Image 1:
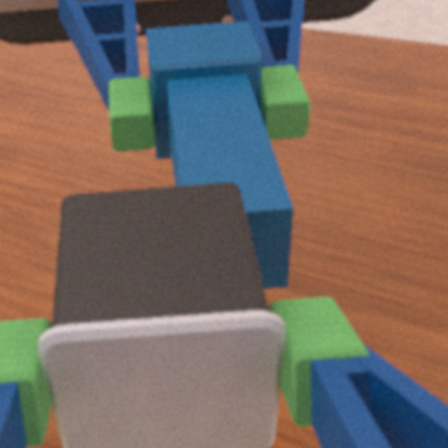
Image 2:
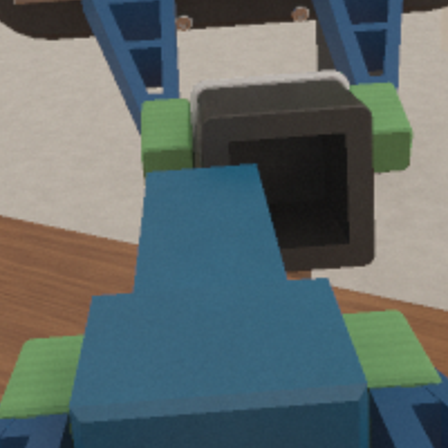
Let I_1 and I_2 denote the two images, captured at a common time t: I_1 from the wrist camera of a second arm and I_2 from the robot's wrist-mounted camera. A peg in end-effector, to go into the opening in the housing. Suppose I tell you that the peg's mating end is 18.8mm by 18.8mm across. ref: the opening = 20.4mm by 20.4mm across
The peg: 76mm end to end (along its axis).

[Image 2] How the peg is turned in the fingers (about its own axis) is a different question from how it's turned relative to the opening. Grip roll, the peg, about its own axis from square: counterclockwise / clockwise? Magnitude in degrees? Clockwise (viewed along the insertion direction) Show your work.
Across its tip, its midline runs from [151, 223] to [258, 214]
Square in the fingers, that would run from [151, 223] to [258, 214]
So it's rolled about 0°
So: 0°

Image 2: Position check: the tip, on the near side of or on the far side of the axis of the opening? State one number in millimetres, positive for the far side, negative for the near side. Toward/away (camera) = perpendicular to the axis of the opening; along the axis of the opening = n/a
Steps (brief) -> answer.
Image 2: tip at [205, 218], opening at [290, 193]
Image 1: tip at [238, 253], opening at [154, 251]
Let g be the gap along the axis, d the offset away from image 2's camera, and s the offset to the right in image 2
s ≈ -15.4 mm
In image 2 it looks -1.7 mm out along the axis: 0.31 g + 0.94 d + 0.16 s = -1.7
In image 1 it looks -1.5 mm out along the axis: 0.7 g - 0.71 d + 0.12 s = -1.5
Solving: g = 1.0 mm, d = 0.5 mm
So: 0.5

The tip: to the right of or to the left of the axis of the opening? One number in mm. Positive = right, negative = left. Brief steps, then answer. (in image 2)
Tip at [205, 218], opening at [290, 193]
Gap along the axis ≈ 1.0 mm
Pushed straight in, it lands at [205, 217]
Its miss has a component of 87.9 px left
Scale that way ≈ 5.7 px/mm
Offset = 87.9 / 5.7 = 15.4 mm
So: -15.4

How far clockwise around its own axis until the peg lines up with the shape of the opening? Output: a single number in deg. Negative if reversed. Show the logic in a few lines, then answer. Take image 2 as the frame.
Across its tip, its midline runs from [151, 223] to [258, 214]
Matched to the opening, that would run from [151, 223] to [258, 214]
So it's rolled about 0°
So: 0

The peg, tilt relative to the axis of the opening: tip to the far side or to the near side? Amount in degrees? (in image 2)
3° to the near side

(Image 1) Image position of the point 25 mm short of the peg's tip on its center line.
[221, 175]

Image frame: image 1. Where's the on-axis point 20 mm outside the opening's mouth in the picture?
[149, 181]

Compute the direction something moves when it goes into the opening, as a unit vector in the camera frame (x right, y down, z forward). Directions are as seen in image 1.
[0.04, 0.63, -0.77]

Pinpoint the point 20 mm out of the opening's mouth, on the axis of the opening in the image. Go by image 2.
[305, 231]

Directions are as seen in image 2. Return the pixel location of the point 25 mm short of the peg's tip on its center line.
[210, 281]

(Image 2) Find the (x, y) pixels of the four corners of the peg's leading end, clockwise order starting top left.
[146, 172], [256, 163], [261, 263], [156, 271]

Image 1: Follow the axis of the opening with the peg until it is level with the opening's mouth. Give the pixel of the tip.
[239, 257]
